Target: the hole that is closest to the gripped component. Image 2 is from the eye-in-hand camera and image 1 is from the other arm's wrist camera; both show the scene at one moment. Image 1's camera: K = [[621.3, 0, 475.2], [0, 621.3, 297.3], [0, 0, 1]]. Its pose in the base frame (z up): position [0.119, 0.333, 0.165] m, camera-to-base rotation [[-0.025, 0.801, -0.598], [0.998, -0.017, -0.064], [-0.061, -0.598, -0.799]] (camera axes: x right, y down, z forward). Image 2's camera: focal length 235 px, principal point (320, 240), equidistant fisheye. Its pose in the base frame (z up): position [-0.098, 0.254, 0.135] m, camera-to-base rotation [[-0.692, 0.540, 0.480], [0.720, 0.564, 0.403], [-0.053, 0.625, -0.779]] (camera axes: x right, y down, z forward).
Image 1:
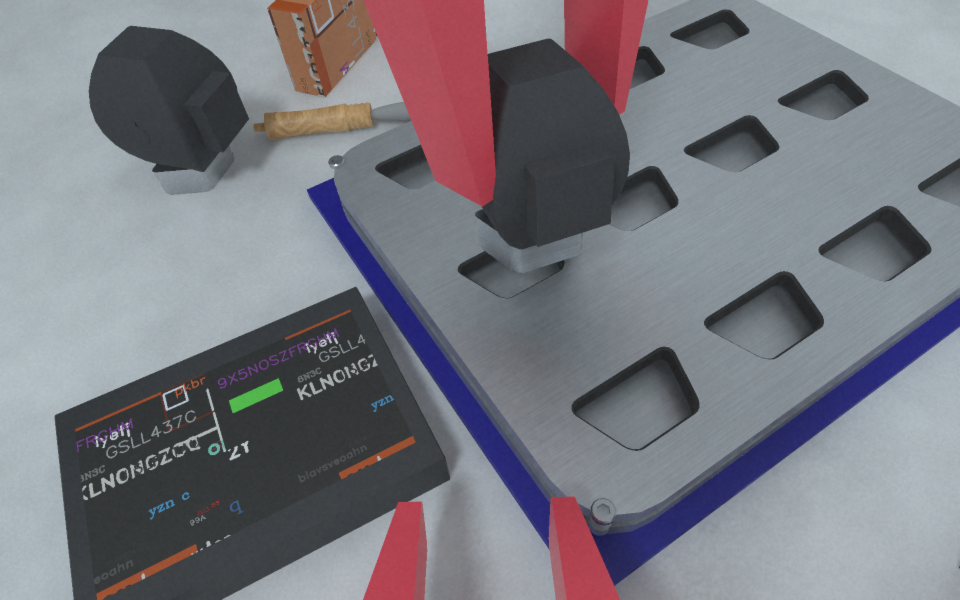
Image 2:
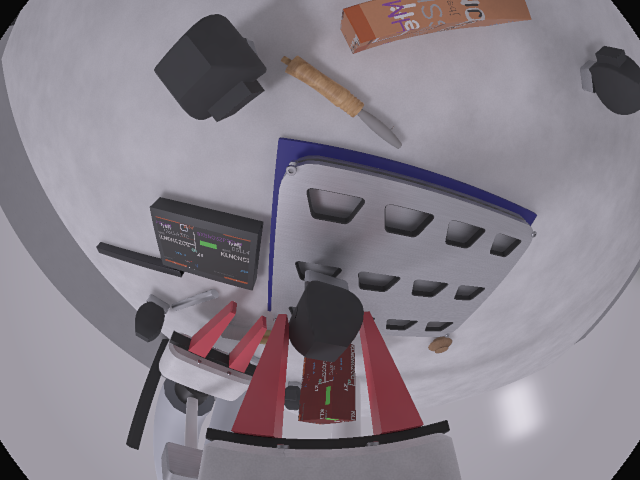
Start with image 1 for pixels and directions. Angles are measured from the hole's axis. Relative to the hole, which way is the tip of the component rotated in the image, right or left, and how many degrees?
Right, 3 degrees

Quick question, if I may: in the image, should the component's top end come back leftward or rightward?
It should come back 3° rightward.

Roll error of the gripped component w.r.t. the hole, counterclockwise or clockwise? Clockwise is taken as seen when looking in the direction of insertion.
clockwise

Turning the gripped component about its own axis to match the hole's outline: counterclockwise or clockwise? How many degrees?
counterclockwise, 12°

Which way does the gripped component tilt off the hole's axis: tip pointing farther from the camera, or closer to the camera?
closer

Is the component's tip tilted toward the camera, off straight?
Yes.
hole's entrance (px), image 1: (517, 262)
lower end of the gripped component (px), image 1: (537, 246)
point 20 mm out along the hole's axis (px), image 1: (517, 216)
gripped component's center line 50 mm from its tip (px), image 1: (531, 88)
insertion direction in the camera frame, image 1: [0.06, 0.60, 0.80]
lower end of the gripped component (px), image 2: (323, 283)
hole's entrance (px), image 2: (316, 273)
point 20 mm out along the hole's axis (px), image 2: (314, 295)
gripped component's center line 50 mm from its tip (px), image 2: (324, 342)
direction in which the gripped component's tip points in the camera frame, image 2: [-0.01, -0.52, 0.85]
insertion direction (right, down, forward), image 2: [0.05, -0.62, 0.78]
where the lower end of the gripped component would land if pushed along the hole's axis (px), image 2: (323, 277)
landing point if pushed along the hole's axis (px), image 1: (537, 260)

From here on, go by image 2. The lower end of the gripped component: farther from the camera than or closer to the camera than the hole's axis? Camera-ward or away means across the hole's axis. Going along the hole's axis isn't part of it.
farther

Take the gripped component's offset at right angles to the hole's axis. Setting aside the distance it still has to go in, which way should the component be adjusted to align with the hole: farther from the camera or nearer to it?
Nearer
